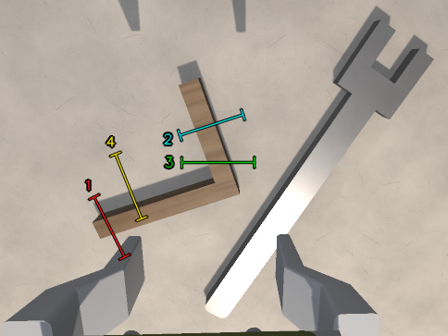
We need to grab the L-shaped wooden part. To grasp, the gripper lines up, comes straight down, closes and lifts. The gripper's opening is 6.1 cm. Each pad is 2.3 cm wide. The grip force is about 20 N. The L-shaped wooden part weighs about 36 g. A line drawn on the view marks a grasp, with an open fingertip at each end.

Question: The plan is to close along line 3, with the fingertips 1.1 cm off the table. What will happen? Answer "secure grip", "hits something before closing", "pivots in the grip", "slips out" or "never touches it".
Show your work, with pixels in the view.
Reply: Open fingertips: (181, 162) and (254, 162)
Way in: clear.
The fingers overlap it by 0.6 cm from their tips.
Width at the pads: 2.3 cm
Once gripped, the pads press on it head-on.
Weight: about 36 g
Center of mass: (183, 176), 3.4 cm horizontally from the middle of where it's gripped
The pads can hold that.
Answer: secure grip
